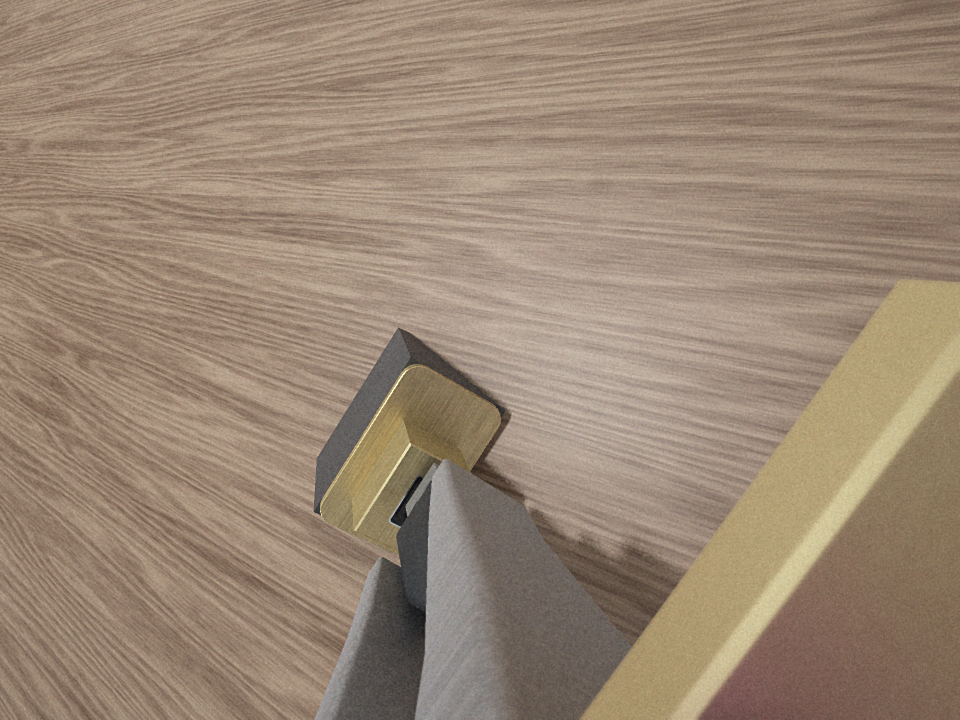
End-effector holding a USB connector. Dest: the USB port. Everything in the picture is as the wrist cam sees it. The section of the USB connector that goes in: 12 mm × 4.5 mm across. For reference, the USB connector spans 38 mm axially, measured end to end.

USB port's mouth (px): (413, 503)
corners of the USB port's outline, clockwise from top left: (418, 475), (437, 485), (408, 530), (389, 521)
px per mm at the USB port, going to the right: 4.5
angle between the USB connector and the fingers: 12°
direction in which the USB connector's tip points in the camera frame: [-0.21, -0.26, 0.94]
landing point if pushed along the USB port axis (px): (425, 482)

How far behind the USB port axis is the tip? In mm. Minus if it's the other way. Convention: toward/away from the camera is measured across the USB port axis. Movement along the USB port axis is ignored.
-4.1

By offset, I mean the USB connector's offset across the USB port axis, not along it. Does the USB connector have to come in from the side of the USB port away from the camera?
No

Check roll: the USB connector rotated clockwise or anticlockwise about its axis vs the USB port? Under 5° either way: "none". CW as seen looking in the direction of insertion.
none
